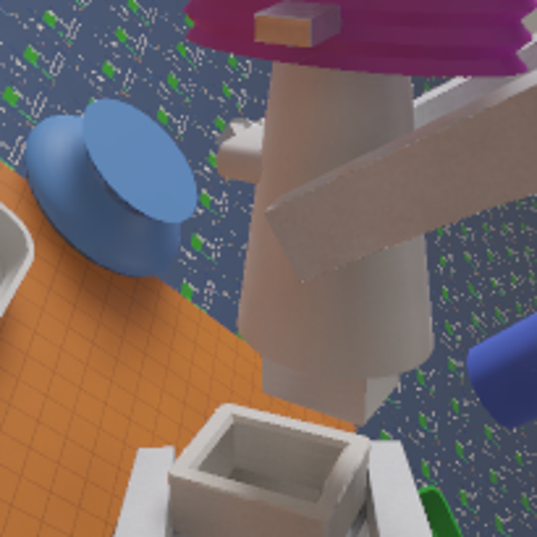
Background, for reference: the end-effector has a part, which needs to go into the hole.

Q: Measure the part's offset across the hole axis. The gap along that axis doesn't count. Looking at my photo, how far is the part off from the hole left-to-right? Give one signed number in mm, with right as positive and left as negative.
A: +10 mm
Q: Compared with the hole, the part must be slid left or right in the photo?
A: Left
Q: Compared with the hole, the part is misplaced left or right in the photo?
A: Right
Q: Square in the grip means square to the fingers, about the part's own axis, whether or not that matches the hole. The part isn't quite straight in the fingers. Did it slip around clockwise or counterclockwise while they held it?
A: It slipped around clockwise, 13 degrees.
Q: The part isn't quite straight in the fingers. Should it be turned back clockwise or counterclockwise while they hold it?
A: It should be turned back counterclockwise, 13 degrees.
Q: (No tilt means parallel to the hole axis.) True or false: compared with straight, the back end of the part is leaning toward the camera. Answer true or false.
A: true
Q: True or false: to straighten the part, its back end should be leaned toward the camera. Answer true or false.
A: false
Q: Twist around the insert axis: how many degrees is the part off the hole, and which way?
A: 9°, clockwise
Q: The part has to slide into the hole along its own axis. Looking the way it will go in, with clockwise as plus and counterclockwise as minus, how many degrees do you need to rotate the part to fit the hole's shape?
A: -9°
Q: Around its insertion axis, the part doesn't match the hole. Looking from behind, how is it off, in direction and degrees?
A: Clockwise by 9°
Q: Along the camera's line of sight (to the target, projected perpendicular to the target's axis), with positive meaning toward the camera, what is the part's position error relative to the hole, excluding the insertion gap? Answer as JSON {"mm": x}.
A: {"mm": -4}
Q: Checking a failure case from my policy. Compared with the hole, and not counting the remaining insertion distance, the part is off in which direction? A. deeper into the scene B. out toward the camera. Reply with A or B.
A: A
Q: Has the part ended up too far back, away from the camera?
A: Yes
